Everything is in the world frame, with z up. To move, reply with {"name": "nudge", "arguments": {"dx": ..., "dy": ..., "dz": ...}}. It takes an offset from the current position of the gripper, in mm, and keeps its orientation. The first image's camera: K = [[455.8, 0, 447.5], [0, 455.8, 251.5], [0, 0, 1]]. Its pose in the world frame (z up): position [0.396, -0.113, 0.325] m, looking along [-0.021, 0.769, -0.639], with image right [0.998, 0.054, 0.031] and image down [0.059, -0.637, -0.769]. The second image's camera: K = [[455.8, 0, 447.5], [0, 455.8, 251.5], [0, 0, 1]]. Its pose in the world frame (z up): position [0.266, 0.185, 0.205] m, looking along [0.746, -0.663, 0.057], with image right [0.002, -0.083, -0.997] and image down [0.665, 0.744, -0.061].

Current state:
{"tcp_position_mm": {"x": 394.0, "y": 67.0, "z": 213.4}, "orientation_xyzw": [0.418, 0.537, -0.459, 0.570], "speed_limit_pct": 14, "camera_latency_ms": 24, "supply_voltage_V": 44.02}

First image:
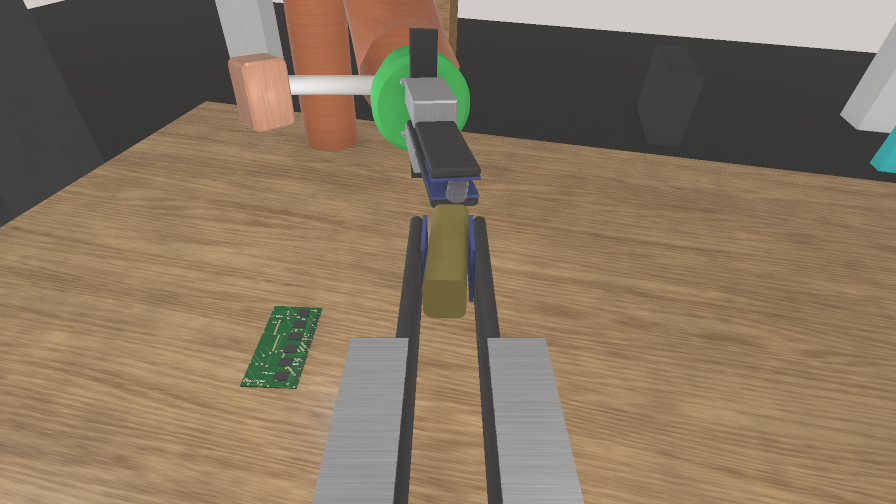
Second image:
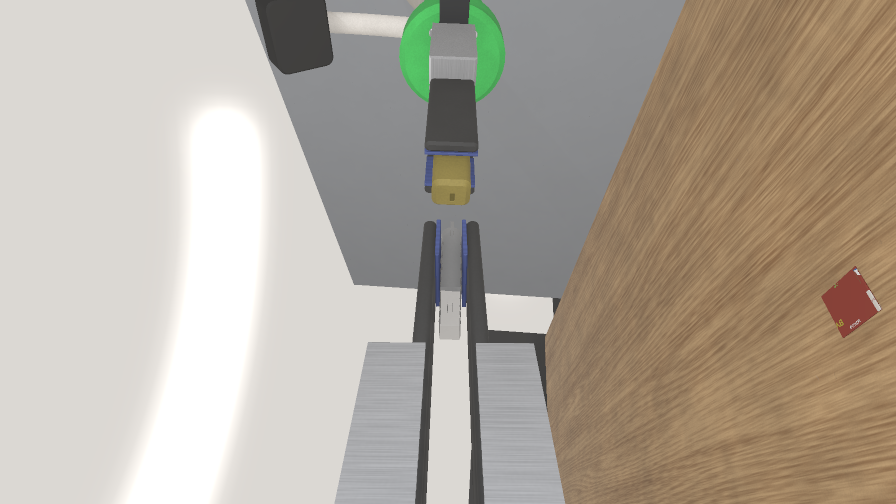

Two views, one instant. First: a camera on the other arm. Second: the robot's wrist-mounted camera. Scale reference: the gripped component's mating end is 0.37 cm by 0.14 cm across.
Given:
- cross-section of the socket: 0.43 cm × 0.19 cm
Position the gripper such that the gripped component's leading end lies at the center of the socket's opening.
{"name": "nudge", "arguments": {"dx": 0.2, "dy": -16.4, "dz": 1.3}}
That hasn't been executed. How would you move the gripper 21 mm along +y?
{"name": "nudge", "arguments": {"dx": 0.0, "dy": 21.0, "dz": 0.0}}
